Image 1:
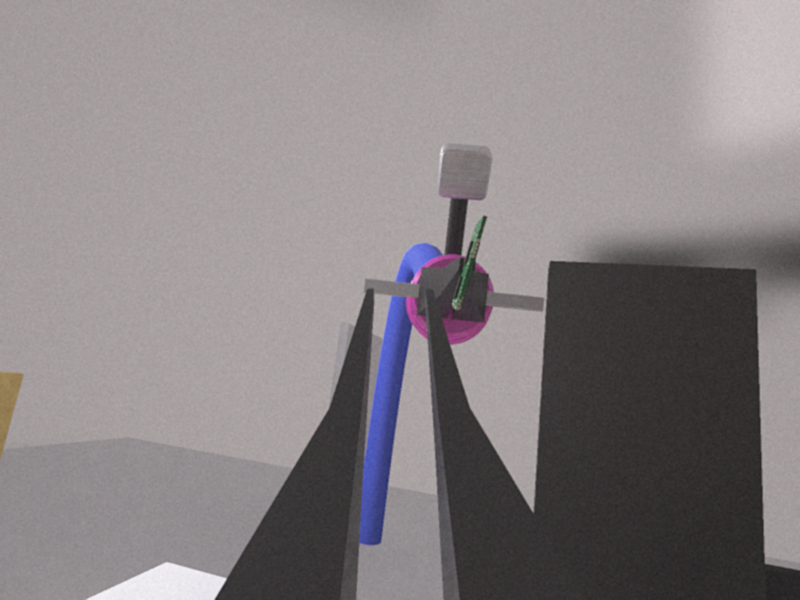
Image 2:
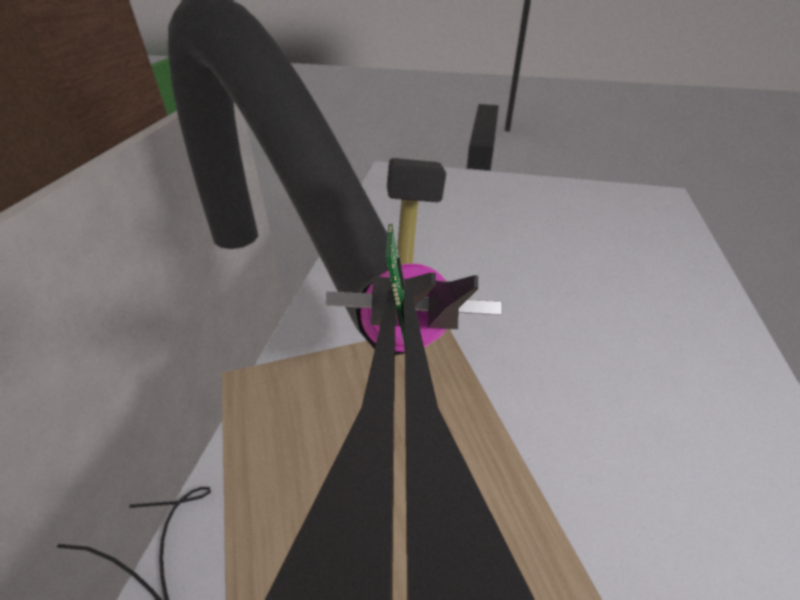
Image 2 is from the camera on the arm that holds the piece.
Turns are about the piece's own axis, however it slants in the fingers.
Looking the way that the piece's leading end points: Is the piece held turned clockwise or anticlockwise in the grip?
anticlockwise
